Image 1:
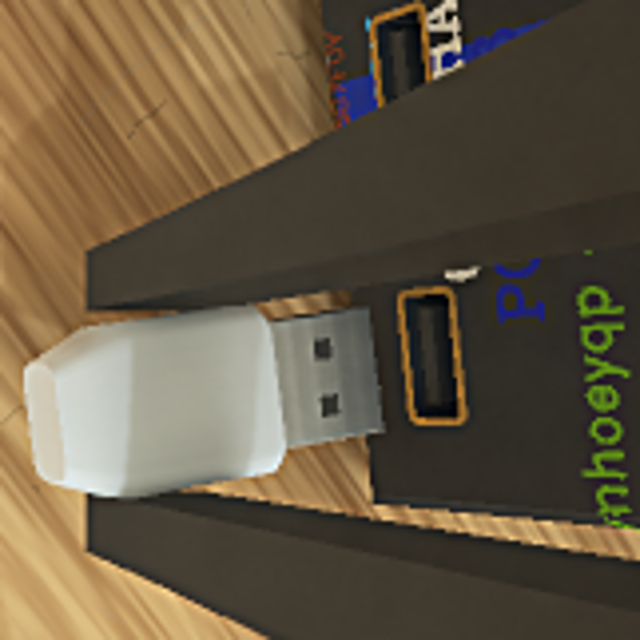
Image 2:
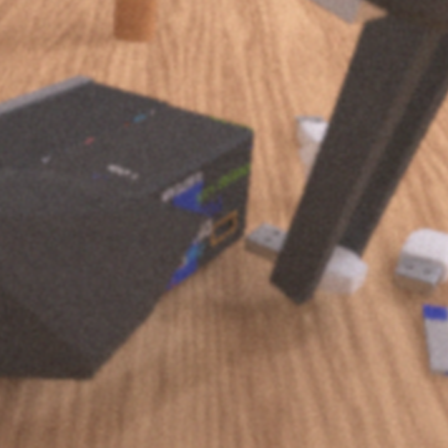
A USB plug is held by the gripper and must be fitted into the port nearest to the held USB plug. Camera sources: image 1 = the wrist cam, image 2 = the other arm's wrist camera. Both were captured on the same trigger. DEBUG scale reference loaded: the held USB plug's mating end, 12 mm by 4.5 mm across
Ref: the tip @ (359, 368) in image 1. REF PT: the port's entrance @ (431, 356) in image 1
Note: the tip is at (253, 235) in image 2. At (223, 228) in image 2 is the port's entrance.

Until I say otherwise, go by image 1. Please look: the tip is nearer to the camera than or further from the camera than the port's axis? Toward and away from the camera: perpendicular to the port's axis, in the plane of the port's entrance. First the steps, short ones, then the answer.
Image 1: tip at (359, 368), port at (431, 356)
Image 2: tip at (253, 235), port at (223, 228)
Let g be the gap along the axis, d the offset away from image 1's camera, and s the offset downward in image 1
s ≈ 0.1 mm
In image 1 it looks 5.8 mm out along the axis: 0.64 g + 0.77 d = 5.8
In image 2 it looks 8.8 mm out along the axis: 0.9 g + 0.25 d + 0.35 s = 8.8
Solving: g = 9.9 mm, d = -0.7 mm
Final answer: nearer

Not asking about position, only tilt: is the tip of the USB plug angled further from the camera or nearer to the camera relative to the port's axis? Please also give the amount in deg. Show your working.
Tip at (359, 368)
30 mm back along its center line: (77, 417)
If it were straight, that would be at (94, 410)
The difference has a component of 19.1 px further from the camera
At about 7.03 px/mm, that's 19.1 / 7.03 = 2.7 mm
Its rear end leans asin(2.7 / 30) = 5° that way, so its tip points nearer to the camera
Final answer: 5° nearer

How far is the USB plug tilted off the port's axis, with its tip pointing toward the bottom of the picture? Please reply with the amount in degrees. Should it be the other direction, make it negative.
-1
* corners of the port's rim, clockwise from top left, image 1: (403, 297), (448, 292), (460, 418), (415, 418)
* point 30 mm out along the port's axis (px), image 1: (181, 396)
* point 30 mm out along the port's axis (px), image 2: (315, 259)
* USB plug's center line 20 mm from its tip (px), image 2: (315, 262)
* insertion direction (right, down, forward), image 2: [-0.86, -0.23, 0.46]
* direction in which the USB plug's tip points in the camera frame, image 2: [-0.86, -0.31, 0.41]
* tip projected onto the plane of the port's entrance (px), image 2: (223, 225)
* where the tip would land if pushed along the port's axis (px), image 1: (438, 356)
